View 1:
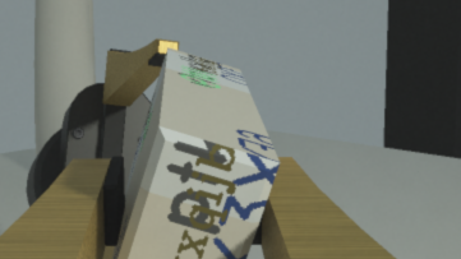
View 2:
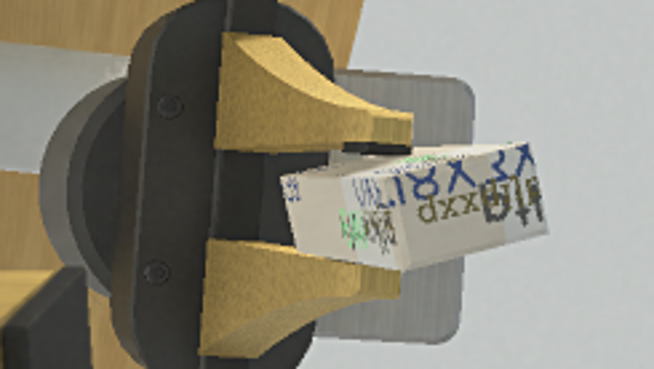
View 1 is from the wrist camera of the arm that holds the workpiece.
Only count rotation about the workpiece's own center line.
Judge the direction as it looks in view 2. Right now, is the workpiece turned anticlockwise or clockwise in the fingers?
Anticlockwise

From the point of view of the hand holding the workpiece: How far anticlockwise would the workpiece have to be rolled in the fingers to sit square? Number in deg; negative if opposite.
18

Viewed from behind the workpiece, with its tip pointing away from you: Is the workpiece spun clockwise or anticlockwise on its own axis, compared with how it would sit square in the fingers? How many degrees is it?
Clockwise, 18 degrees
